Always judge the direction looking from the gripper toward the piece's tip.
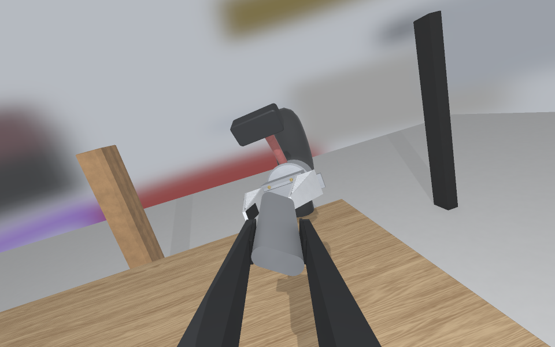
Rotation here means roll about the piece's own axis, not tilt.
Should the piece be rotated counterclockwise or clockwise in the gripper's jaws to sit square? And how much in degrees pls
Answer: Counterclockwise, 19 degrees

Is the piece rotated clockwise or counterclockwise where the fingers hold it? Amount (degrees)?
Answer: Clockwise, 19 degrees
